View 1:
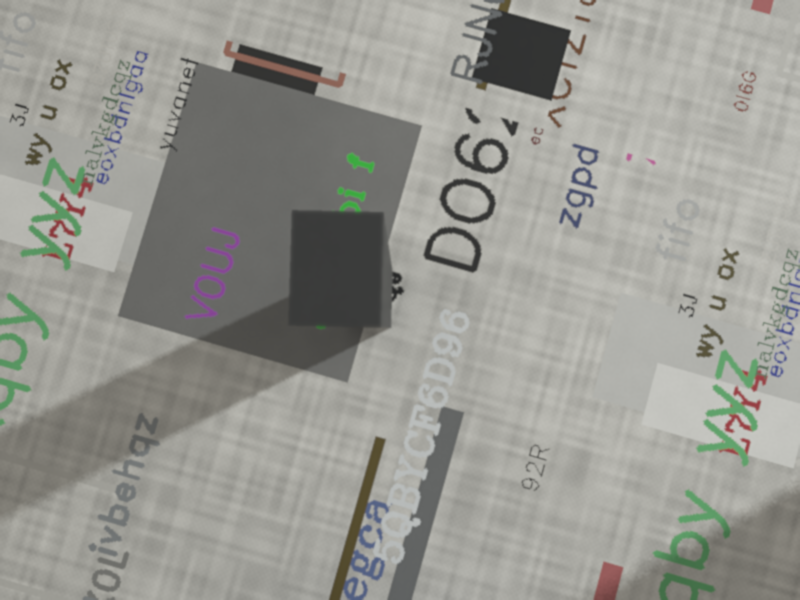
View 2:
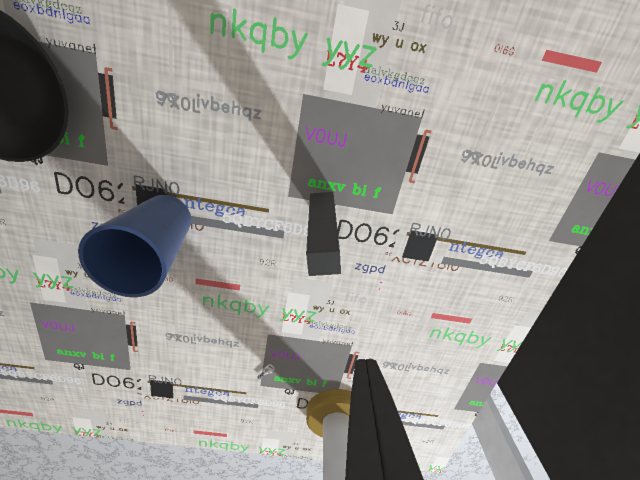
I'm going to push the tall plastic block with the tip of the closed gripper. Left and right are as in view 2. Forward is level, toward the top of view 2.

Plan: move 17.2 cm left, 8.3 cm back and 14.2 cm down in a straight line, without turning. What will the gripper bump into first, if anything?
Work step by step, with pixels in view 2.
Path of the gripper's tip: (364, 365) to (152, 307)
Height above the table: 22.3 cm to 8.1 cm
Nothing is in the way.
Answer: Nothing
